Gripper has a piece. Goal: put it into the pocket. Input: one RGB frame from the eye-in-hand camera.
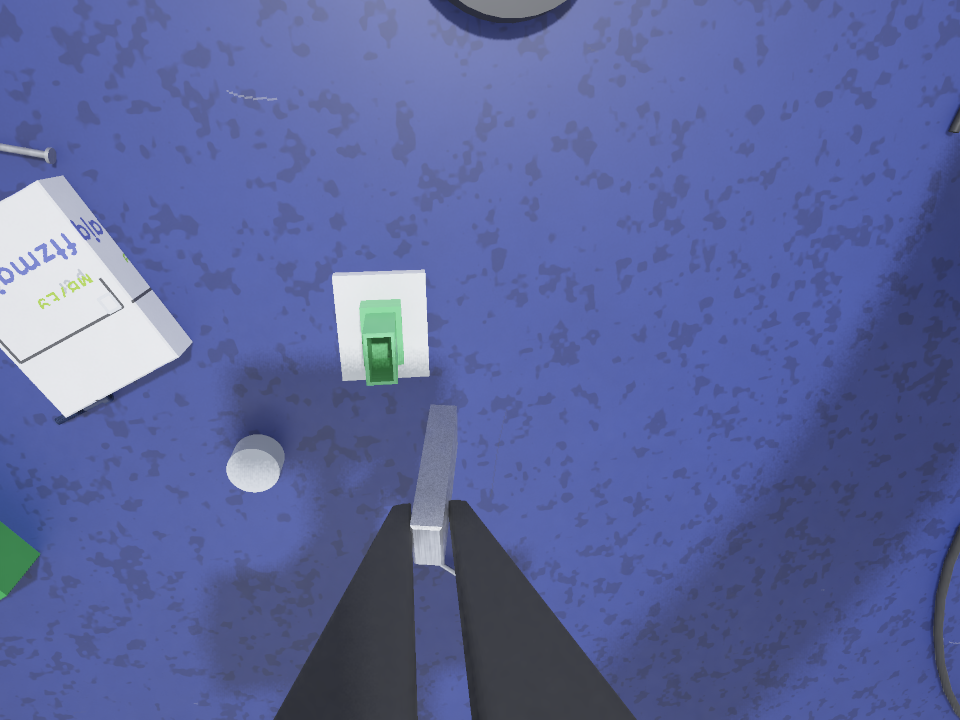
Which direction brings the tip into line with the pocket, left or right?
left

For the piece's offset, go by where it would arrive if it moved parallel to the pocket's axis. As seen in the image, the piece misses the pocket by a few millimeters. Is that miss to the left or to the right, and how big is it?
To the right, 17.5 mm

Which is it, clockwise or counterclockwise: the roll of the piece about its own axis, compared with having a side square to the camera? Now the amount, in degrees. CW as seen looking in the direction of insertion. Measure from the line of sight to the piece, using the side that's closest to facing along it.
counterclockwise, 7°

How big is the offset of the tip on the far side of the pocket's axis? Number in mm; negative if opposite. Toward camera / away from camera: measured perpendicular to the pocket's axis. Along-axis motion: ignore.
1.1

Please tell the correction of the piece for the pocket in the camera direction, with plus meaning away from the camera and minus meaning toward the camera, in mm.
-1.1 mm

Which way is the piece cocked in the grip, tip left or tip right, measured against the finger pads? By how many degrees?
right, 10°

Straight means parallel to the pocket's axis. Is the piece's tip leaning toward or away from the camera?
It's leaning toward the camera.

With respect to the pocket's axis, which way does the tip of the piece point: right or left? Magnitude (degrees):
right, 10°

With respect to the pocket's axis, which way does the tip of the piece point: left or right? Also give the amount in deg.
right, 10°
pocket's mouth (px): (380, 359)
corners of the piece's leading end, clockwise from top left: (433, 404), (455, 405), (455, 441), (434, 440)
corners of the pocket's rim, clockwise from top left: (366, 338), (390, 336), (393, 381), (370, 382)
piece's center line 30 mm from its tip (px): (430, 523)
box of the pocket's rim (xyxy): [366, 336, 393, 382]
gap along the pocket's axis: 41.8 mm
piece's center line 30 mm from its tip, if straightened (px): (454, 491)
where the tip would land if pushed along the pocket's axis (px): (435, 361)
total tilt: 21°
